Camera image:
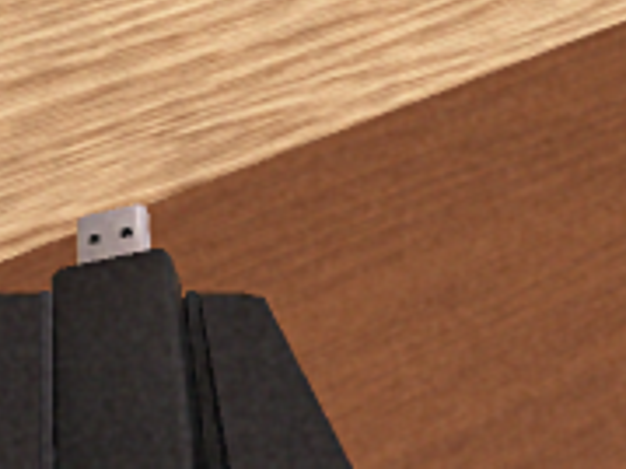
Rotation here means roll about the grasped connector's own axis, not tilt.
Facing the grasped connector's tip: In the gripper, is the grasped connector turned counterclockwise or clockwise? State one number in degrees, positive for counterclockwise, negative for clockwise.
-17.6
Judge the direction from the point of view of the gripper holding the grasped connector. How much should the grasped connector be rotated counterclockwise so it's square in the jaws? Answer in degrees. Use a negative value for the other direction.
-17.6
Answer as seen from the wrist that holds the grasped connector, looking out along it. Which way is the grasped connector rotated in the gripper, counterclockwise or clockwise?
Counterclockwise
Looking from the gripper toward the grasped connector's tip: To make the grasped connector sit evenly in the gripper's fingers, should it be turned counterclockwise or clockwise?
Clockwise
